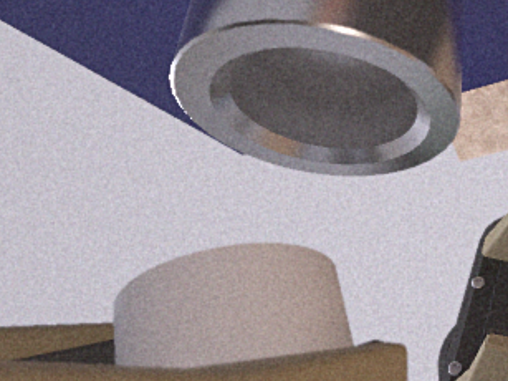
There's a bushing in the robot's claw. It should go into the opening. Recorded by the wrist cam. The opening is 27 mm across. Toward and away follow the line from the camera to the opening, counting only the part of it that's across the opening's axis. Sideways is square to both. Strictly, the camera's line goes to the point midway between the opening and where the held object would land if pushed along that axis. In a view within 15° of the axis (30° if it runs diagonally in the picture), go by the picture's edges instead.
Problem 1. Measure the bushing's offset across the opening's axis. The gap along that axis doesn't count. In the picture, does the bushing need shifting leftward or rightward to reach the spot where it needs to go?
It needs shifting rightward.

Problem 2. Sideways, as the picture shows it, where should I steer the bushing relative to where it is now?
Further right

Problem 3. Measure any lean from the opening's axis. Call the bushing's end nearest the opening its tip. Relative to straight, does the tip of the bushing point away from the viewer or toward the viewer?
away

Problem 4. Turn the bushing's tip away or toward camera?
toward

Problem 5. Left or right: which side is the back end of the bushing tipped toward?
Right
